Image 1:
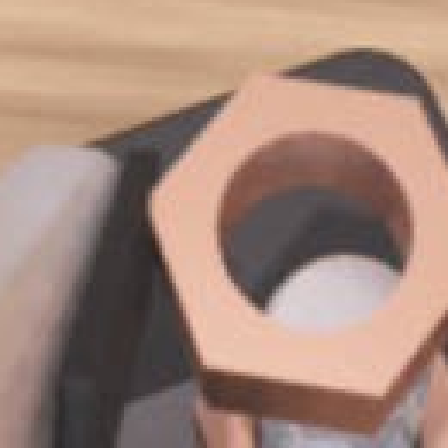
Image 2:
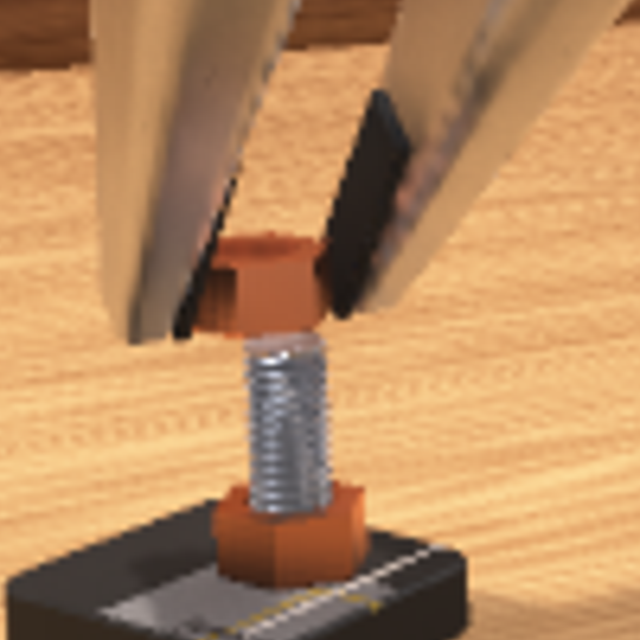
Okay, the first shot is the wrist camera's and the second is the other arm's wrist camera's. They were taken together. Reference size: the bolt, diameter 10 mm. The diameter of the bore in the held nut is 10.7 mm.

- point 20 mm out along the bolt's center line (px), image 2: [278, 171]
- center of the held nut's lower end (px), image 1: [311, 277]
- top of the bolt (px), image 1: [348, 339]
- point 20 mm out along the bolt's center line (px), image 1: [362, 221]
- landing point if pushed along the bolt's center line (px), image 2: [257, 338]
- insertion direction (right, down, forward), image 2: [-0.01, 0.97, 0.26]
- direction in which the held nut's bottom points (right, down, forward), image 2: [-0.01, 0.97, 0.26]

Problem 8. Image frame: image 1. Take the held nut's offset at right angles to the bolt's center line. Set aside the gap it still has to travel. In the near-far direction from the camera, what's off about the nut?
It's too far from the camera.

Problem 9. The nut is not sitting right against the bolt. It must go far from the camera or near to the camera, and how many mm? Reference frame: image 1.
Near to the camera, by 2.5 mm.
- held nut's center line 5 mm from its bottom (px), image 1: [313, 249]
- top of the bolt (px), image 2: [284, 340]
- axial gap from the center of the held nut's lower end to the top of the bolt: 2.2 mm
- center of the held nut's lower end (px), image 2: [256, 320]
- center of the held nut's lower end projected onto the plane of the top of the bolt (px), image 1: [310, 289]

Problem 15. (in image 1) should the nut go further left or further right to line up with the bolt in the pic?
further right

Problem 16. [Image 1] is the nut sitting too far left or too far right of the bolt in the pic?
too far left
